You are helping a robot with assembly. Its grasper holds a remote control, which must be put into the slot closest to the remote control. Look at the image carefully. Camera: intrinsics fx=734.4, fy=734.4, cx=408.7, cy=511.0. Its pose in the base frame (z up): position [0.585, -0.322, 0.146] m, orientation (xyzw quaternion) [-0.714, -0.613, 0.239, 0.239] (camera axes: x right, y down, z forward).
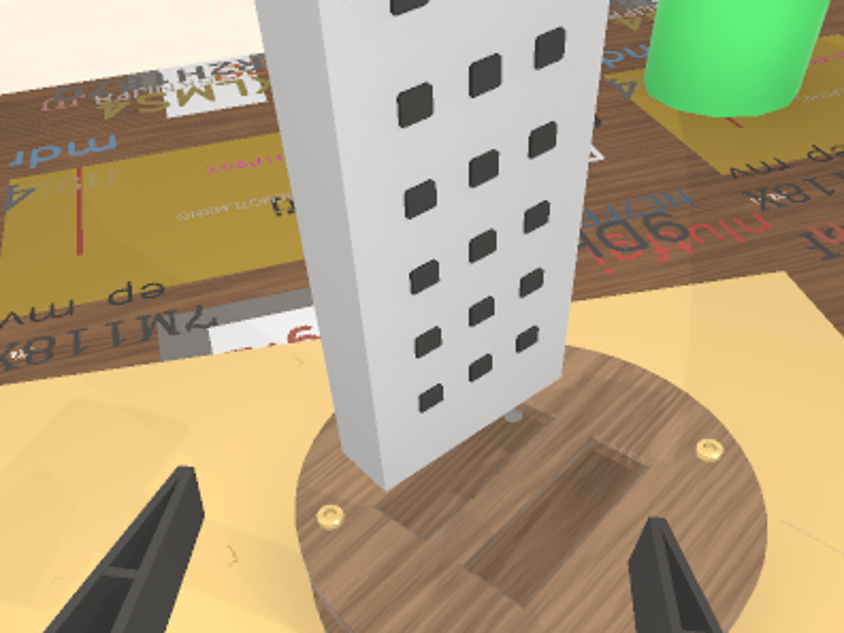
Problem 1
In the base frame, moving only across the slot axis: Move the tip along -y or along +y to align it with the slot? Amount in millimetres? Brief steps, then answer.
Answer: Move right ≈ 2.7 mm, along [0.19, 0.98, 0.00]
Move to the far side ≈ 7.4 mm, along [-0.98, 0.19, 0.00]
y: 2.7 × 0.98 + 7.4 × 0.19 = 4.1 mm
Final answer: +y, 4.1 mm

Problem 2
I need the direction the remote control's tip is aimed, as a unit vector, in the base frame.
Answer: [-0.01, 0.02, -1.00]

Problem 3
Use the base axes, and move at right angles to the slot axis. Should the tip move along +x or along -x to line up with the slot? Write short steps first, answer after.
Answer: Move right ≈ 2.7 mm, along [0.19, 0.98, 0.00]
Move to the far side ≈ 7.4 mm, along [-0.98, 0.19, 0.00]
x: 2.7 × 0.19 + 7.4 × -0.98 = -6.7 mm
Final answer: -x

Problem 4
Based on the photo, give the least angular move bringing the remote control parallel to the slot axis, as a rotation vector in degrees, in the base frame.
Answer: [-1, -1, 0]

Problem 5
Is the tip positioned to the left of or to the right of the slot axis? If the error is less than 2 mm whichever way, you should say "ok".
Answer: left

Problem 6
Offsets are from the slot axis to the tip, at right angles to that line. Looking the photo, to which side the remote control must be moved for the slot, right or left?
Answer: Right

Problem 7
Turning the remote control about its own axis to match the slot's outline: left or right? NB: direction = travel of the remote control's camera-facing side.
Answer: right

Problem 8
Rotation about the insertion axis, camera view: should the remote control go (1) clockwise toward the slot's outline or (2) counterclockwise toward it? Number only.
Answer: 2

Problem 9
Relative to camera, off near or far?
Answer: Near
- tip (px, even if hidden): (455, 416)
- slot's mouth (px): (467, 457)
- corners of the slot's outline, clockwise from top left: (373, 503), (504, 389), (554, 415), (424, 537)
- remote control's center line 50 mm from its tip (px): (450, 172)
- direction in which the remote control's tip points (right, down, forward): [0.06, 0.62, 0.78]
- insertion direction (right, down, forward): [0.05, 0.63, 0.77]
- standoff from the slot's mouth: 19.6 mm
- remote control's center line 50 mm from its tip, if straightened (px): (455, 169)
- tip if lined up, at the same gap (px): (469, 391)
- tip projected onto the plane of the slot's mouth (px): (455, 481)
